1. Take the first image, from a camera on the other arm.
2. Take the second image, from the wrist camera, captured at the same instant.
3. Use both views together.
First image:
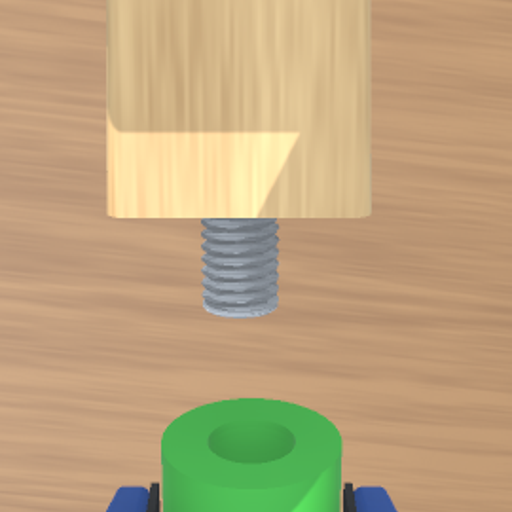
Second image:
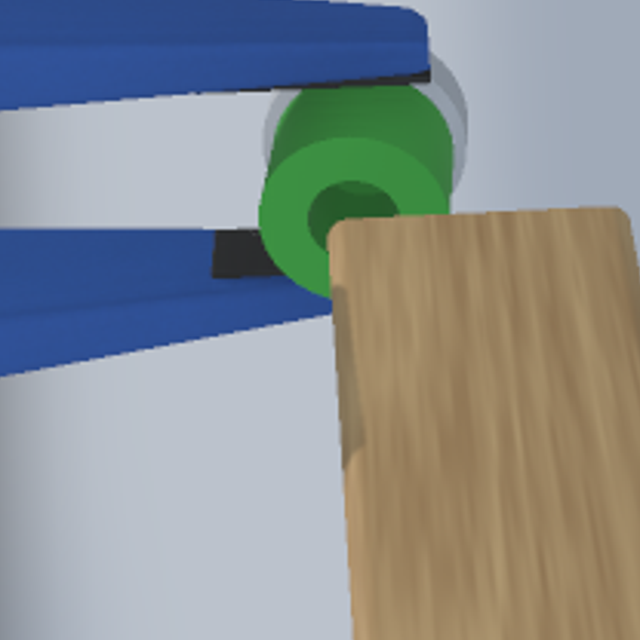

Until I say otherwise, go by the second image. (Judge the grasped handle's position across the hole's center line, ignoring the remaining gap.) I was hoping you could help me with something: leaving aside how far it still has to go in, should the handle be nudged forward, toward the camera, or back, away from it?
back
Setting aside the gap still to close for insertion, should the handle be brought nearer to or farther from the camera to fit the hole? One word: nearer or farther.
farther
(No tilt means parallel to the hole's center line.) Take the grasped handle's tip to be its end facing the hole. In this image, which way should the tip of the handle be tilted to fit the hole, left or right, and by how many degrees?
Right, 5 degrees
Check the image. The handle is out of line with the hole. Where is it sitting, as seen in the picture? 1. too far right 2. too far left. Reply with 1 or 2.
1
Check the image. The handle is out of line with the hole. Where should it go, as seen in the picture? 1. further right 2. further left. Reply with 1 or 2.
2
